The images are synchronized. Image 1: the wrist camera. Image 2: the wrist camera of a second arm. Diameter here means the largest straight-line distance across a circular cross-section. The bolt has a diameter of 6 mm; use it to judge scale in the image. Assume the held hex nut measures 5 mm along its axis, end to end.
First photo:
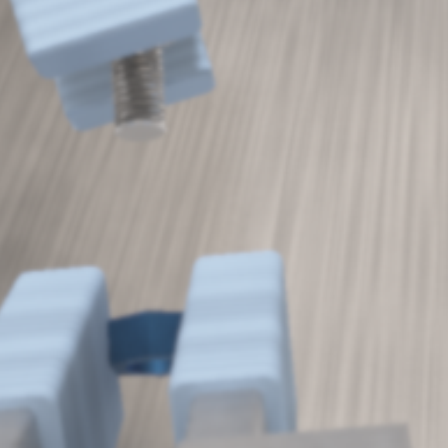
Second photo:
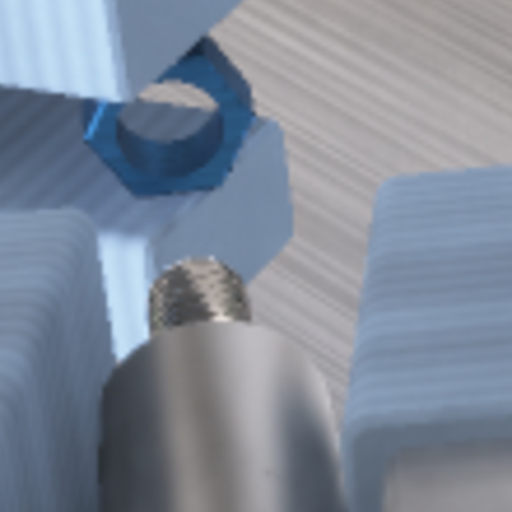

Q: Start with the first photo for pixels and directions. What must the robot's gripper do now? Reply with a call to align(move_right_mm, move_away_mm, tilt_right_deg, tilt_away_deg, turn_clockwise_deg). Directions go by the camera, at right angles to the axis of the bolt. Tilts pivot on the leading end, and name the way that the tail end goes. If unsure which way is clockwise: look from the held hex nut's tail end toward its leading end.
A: align(-0.2, 0.3, 0, 0, 0)
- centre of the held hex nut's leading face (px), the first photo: (154, 321)
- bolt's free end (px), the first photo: (140, 132)
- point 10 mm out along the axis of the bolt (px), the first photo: (145, 217)
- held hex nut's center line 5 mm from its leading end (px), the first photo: (156, 365)
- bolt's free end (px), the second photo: (197, 299)
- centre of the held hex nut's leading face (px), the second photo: (170, 130)
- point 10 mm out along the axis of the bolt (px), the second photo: (185, 216)
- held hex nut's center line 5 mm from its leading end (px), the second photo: (165, 95)
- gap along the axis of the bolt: 22.0 mm
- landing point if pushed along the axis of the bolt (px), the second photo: (193, 304)
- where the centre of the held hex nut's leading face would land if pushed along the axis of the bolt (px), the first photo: (142, 131)
